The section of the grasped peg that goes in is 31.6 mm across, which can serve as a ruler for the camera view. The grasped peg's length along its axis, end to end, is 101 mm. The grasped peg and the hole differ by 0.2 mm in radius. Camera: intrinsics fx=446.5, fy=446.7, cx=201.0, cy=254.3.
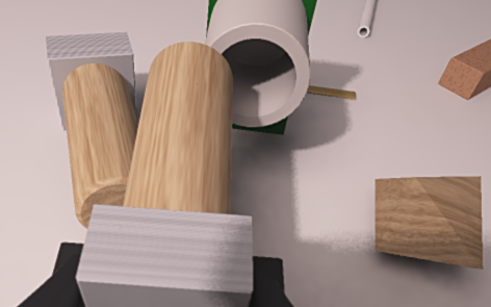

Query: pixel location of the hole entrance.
(253, 80)
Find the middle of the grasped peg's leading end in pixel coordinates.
(191, 78)
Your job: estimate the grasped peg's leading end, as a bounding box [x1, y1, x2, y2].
[154, 43, 227, 109]
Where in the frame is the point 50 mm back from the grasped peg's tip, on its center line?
(181, 175)
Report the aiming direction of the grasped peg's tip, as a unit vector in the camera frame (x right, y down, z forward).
[0.05, -0.83, 0.56]
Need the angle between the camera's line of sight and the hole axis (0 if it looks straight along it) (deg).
30°
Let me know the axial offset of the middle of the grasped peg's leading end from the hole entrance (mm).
4.0 mm
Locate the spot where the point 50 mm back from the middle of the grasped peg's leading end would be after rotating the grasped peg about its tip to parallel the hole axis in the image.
(170, 164)
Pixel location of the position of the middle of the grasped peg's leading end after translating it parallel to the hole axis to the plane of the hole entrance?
(192, 73)
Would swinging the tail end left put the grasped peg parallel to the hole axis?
Yes
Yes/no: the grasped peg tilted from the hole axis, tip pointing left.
Yes
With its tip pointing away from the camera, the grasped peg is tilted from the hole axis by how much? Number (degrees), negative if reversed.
-4
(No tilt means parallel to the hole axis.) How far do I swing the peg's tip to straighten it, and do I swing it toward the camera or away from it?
4°, away from the camera
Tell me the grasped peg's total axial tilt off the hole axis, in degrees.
6°
